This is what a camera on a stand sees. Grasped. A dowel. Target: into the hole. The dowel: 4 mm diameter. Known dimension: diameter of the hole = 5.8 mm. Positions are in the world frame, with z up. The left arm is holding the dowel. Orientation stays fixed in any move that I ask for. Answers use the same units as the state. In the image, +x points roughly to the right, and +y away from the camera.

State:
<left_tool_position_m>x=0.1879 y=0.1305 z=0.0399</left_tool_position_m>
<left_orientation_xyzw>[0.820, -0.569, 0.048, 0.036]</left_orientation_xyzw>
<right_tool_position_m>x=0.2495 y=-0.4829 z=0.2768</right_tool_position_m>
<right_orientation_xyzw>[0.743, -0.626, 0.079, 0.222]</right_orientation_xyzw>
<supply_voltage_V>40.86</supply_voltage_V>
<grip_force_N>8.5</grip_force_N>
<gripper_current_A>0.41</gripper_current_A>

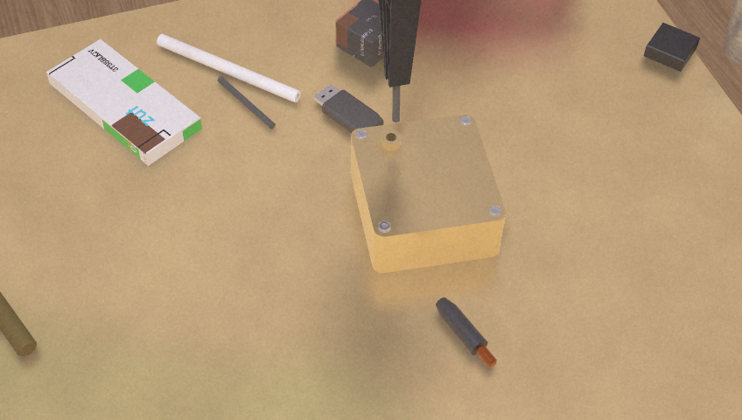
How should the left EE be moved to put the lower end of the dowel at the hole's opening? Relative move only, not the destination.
x=-0.0020 y=-0.0007 z=-0.0127
